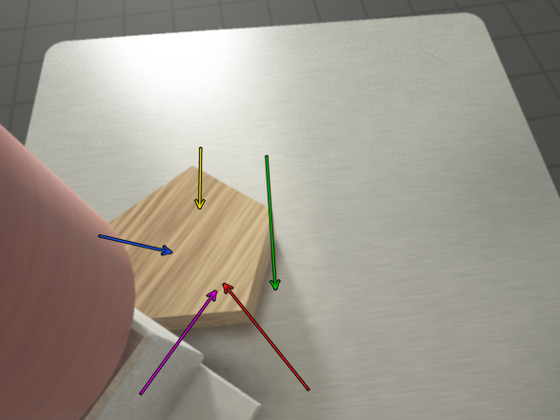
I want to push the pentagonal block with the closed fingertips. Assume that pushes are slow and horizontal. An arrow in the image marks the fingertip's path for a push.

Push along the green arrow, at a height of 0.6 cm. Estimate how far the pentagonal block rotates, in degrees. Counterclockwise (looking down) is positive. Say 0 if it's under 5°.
-34

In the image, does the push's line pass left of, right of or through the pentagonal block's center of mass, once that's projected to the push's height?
Right of it

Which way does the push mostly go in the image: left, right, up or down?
down

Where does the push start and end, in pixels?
From (266, 156) to (275, 288)
